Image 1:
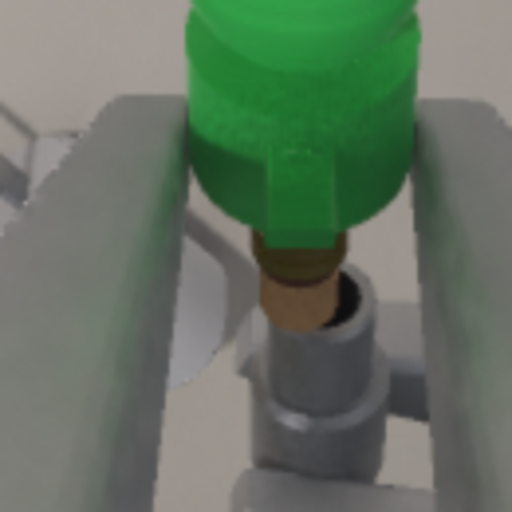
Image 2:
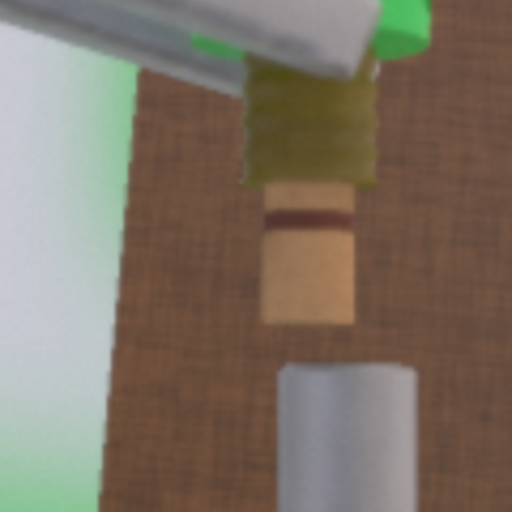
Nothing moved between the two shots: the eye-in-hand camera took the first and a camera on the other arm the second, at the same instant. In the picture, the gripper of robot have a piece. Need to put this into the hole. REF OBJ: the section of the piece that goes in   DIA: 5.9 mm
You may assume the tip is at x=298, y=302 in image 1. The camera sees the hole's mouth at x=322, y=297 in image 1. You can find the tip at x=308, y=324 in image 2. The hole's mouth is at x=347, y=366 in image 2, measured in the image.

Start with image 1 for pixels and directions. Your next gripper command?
Move the piece 1.8 mm to the right and 2.6 mm away from the viewer. Then slide it straight in.
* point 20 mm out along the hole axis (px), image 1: x=327, y=133
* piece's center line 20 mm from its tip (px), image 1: x=301, y=135
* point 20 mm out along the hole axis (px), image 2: x=349, y=56
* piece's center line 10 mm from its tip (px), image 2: x=309, y=171
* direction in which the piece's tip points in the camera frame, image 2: [-0.01, 0.99, -0.11]
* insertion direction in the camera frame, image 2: [-0.01, 0.99, -0.11]
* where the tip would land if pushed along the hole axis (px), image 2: x=307, y=367
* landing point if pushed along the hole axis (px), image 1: x=298, y=323
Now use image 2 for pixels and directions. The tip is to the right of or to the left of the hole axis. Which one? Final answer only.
left
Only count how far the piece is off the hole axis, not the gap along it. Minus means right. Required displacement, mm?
-2.6 mm
